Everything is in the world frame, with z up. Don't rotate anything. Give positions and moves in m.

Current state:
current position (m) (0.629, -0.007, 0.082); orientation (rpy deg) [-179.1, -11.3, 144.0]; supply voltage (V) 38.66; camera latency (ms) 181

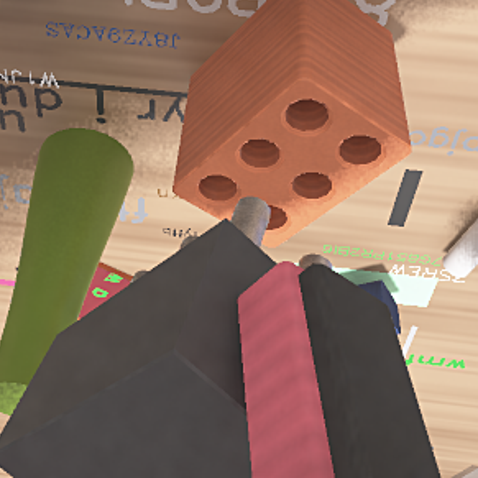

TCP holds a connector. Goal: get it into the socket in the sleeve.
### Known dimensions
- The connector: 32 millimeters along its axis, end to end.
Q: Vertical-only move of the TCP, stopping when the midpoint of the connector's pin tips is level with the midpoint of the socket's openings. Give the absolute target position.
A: (0.629, -0.007, 0.056)

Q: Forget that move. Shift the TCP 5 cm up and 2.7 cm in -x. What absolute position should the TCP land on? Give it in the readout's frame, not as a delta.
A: (0.602, -0.007, 0.132)
